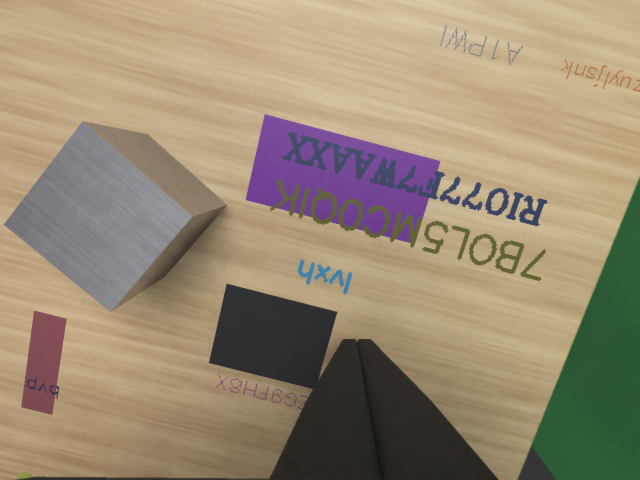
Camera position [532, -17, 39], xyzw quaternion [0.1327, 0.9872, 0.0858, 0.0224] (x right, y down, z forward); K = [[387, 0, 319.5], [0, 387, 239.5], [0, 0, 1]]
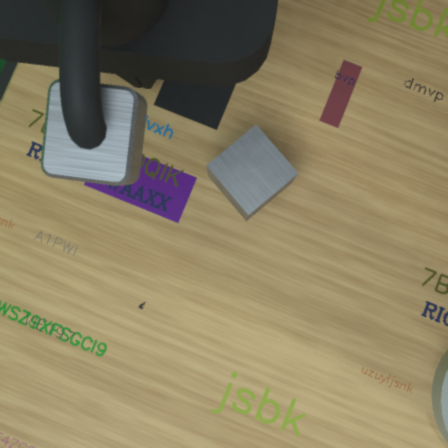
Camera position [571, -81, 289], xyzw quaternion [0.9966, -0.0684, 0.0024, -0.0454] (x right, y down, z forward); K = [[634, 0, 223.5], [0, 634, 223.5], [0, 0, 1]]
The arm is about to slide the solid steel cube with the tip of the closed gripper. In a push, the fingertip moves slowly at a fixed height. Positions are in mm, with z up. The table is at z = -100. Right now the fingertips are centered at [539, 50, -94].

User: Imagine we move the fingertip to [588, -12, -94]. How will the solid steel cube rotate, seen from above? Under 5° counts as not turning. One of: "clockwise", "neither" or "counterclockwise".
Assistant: neither
